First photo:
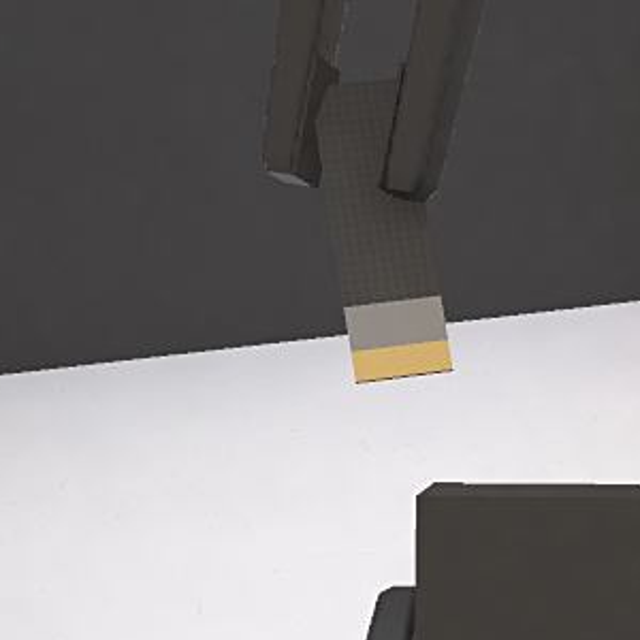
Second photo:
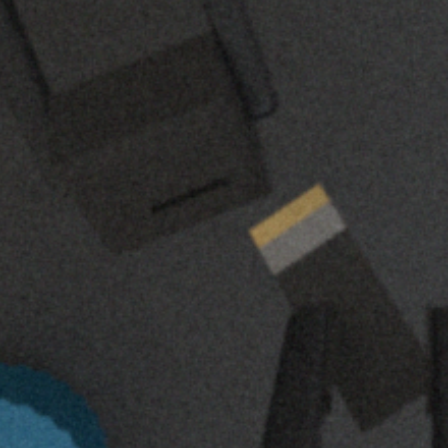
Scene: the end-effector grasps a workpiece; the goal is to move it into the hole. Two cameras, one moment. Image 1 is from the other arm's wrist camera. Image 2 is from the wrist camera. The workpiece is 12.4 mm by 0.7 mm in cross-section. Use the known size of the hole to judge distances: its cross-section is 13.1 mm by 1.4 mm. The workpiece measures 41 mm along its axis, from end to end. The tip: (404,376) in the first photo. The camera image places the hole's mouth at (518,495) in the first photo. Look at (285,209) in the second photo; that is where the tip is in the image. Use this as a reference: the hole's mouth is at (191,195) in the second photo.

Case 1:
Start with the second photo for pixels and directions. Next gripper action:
Tilt the workpiece's rear end 12 deg to the left and 4 deg nearer to the camera, pivoting on its tip. Twist it 7 deg clockwise, as seen from its rear end. Shift the workpiece 13.5 mm to the left and 5.8 mm further from the camera. Then slide it straight in.
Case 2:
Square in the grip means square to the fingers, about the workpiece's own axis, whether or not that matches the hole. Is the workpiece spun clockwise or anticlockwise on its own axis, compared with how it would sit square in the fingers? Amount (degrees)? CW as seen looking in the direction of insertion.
23 deg anticlockwise
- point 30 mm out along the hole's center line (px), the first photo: (520,263)
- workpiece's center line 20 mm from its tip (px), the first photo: (380,230)
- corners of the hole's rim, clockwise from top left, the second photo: (151,208), (227,177), (231,183), (155,214)
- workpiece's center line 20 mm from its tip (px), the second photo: (338,298)
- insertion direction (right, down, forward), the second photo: [-0.26, -0.69, 0.67]
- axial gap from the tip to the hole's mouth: 14.7 mm
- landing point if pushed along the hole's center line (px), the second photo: (270,151)
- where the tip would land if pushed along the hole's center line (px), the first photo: (403,492)
